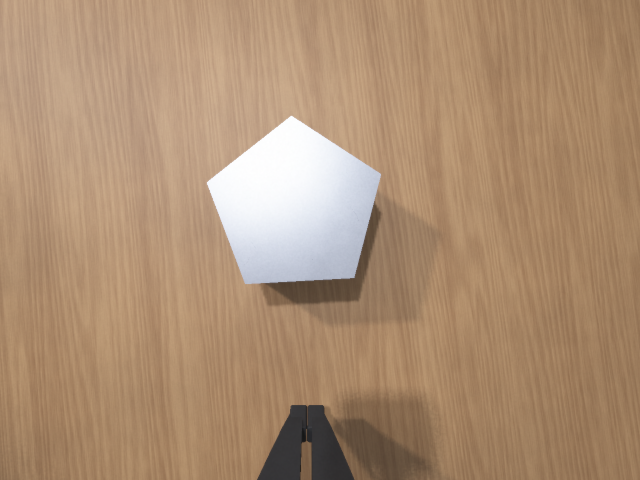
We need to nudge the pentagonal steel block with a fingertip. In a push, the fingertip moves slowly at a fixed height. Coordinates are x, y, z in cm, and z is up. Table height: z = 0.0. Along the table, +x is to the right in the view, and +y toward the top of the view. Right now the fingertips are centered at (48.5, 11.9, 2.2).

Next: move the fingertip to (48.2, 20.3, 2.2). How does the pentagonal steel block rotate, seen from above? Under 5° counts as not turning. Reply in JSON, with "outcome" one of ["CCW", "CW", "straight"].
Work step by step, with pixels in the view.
The push goes from (307, 411) to (302, 233).
In the view, it goes mostly up.
The center of mass is at (297, 211).
The push's line passes through the center of mass.
Pushing up, through the center of mass, slides it with almost no turn.
Answer: {"outcome": "straight"}

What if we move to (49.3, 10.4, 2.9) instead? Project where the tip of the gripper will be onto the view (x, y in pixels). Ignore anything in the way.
(326, 451)

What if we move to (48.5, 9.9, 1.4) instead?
(307, 446)

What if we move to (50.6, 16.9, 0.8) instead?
(347, 300)
